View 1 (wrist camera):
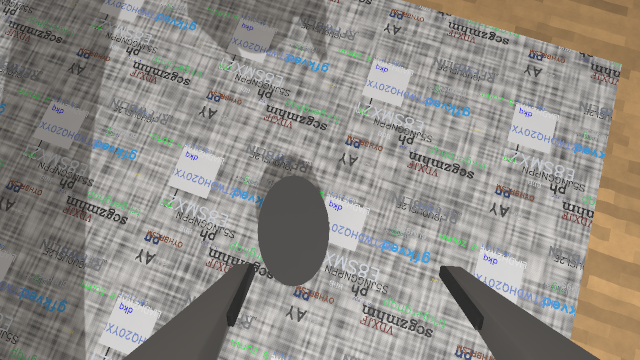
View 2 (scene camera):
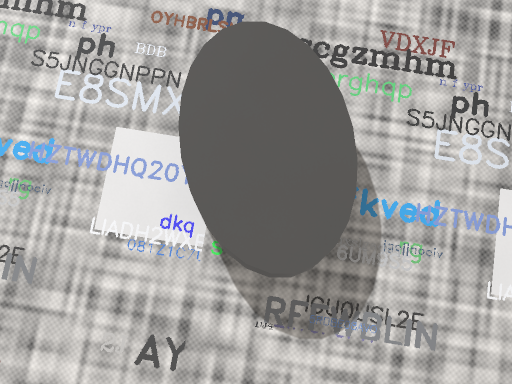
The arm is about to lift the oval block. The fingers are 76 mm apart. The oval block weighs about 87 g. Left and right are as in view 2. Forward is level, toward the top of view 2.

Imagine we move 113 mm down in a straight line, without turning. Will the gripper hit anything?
No
